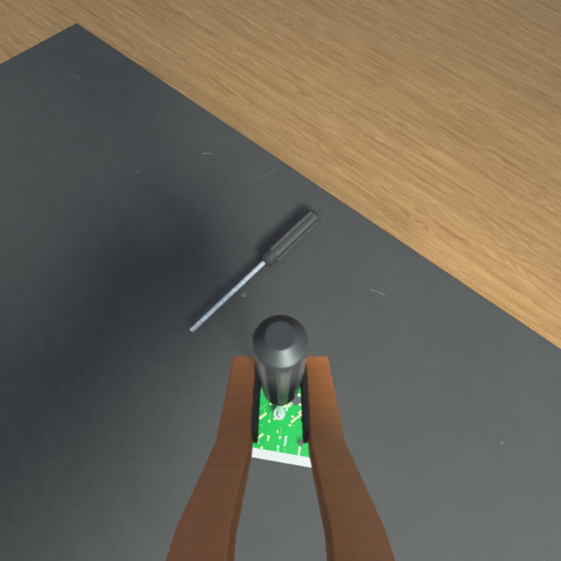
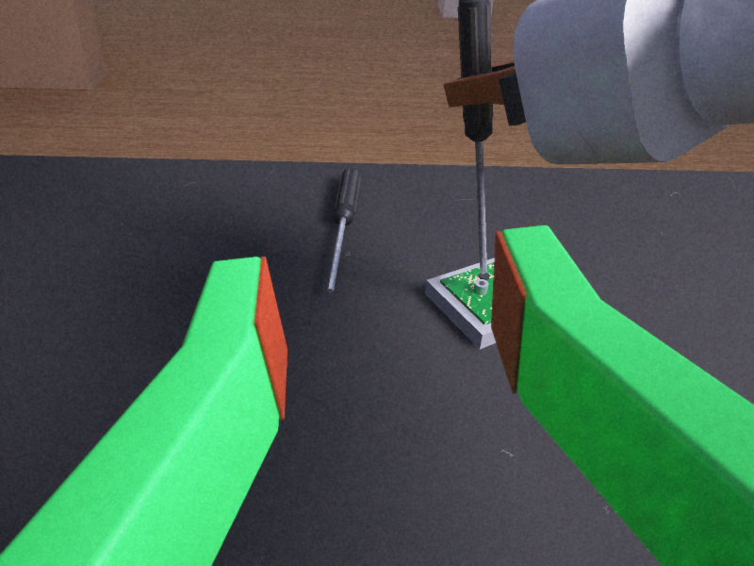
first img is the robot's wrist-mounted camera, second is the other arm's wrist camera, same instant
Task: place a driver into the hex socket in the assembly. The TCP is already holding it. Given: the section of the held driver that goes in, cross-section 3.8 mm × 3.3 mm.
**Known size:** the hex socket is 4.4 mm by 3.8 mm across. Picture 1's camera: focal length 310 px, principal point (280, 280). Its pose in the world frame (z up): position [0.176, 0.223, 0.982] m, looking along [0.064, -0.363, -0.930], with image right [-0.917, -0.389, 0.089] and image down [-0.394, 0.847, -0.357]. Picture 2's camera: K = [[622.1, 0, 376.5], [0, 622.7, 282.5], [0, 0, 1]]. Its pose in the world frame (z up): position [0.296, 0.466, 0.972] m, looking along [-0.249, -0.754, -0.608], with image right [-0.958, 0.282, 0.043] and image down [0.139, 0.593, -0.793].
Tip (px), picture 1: (280, 413)
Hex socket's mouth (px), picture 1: (279, 413)
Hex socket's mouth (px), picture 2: (481, 283)
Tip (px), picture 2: (483, 272)
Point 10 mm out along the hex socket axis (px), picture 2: (484, 268)
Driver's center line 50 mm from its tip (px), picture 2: (480, 188)
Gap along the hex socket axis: 7 mm
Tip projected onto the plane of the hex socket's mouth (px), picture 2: (481, 282)
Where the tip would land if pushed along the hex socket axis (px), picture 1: (279, 413)
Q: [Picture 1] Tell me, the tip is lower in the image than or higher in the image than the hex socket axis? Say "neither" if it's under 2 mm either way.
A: neither
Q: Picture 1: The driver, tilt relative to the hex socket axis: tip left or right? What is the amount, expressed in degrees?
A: Right, 5 degrees
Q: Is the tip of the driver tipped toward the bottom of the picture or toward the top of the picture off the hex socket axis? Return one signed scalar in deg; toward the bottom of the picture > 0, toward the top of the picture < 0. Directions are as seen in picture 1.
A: 9
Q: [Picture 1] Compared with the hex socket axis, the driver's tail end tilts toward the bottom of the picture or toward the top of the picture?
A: Up
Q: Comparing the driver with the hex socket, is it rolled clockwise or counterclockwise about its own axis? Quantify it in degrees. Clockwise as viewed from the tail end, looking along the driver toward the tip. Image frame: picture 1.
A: Hard to tell from this view: probably between 0 degrees and 39 degrees counterclockwise. A closer look or another angle would help.
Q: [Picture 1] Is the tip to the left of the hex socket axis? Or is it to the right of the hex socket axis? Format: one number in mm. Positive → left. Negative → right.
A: 0
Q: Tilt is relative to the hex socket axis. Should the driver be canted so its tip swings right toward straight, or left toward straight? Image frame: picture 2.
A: Left
